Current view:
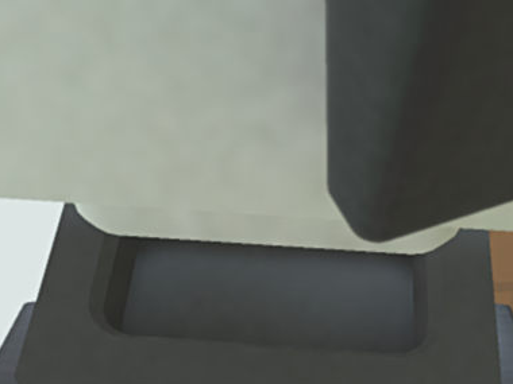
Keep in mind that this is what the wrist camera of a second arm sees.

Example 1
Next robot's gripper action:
It's lined up and straight, so push it straight in.
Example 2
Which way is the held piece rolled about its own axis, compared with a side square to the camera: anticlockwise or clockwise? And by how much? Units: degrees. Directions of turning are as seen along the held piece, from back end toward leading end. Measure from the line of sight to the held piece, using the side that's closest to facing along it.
4° clockwise
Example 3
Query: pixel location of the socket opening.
(270, 249)
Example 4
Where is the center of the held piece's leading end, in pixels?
(273, 157)
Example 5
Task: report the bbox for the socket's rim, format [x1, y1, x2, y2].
[94, 164, 432, 348]
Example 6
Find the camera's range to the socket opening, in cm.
6.5 cm
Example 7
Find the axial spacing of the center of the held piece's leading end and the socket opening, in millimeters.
9.9
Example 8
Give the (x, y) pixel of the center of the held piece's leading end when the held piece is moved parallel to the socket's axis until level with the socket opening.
(271, 250)
